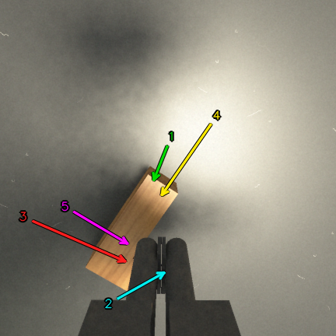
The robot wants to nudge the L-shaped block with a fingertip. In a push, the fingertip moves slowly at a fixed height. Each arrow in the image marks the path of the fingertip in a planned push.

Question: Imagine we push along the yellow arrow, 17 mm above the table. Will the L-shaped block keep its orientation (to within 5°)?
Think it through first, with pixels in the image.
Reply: The push goes from [210, 124] to [161, 194].
In the image, it goes mostly down.
The center of mass is at [133, 233].
The push's line passes through the center of mass.
Pushing down, through the center of mass, slides it with almost no turn.
Answer: Yes.
